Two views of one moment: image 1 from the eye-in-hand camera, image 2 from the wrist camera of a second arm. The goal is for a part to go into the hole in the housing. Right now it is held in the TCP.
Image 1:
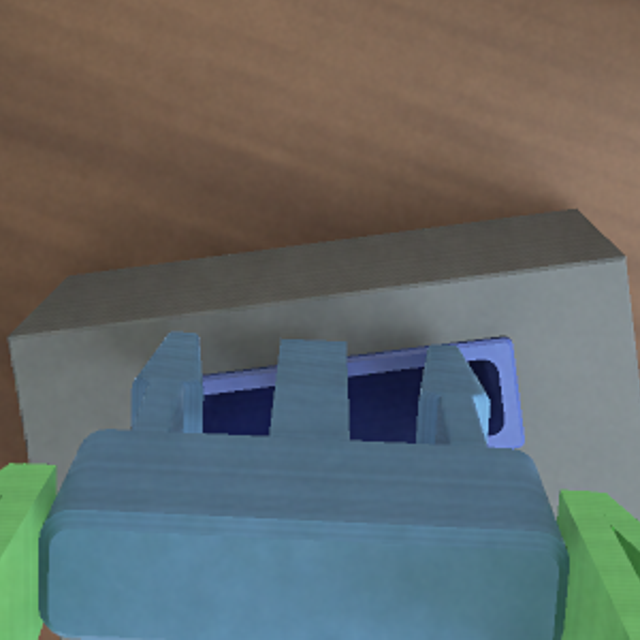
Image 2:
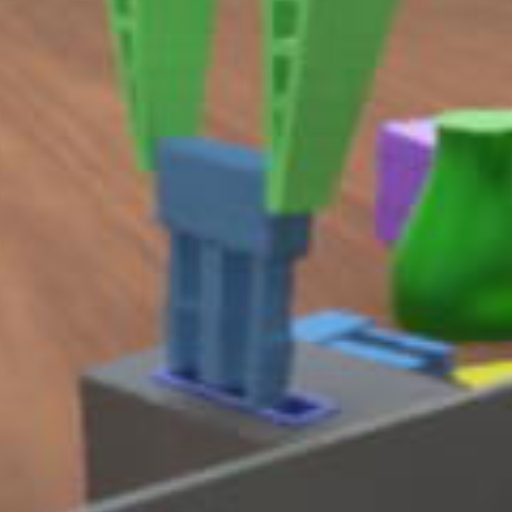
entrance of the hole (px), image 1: (339, 416)
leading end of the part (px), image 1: (312, 371)
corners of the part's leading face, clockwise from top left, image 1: (166, 331), (460, 345), (455, 410), (165, 396)
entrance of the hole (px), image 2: (241, 389)
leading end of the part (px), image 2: (224, 384)
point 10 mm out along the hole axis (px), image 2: (241, 339)
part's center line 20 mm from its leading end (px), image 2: (228, 279)
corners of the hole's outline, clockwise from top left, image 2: (162, 373), (194, 362), (326, 406), (294, 418)
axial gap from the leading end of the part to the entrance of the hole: 3.2 mm
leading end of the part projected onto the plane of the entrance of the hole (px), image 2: (224, 400)
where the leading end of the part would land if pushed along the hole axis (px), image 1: (313, 362)
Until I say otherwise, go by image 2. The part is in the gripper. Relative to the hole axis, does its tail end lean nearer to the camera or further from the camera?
further
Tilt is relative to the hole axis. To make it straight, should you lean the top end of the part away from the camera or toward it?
toward
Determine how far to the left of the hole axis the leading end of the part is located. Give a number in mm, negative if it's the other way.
+3.3
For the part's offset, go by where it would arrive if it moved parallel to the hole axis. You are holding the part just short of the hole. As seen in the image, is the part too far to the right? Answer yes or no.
No
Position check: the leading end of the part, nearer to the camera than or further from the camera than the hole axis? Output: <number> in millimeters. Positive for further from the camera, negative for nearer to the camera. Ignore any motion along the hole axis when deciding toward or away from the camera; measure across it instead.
-6.1
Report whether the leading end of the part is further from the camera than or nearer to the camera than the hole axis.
nearer
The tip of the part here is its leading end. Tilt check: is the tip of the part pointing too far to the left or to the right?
left
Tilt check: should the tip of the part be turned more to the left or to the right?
right
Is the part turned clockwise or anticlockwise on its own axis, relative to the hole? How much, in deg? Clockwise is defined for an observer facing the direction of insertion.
11° clockwise
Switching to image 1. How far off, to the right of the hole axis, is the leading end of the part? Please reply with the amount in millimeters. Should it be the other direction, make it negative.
-3.3
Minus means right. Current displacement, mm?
3.3 mm
